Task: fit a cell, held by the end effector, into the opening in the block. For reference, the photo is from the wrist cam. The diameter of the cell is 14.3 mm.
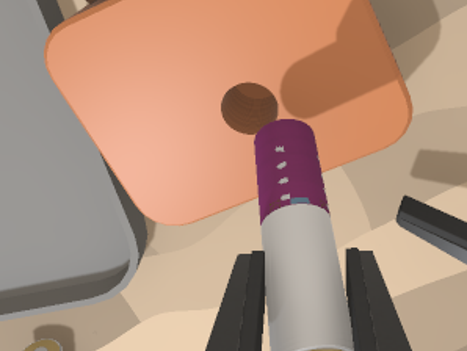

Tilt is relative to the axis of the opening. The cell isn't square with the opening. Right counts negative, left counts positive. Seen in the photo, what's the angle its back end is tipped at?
-11°
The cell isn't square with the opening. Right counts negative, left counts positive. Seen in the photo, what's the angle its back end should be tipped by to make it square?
11°
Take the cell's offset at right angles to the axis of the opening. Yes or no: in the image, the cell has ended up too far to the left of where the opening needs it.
No
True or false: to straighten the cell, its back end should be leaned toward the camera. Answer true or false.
true
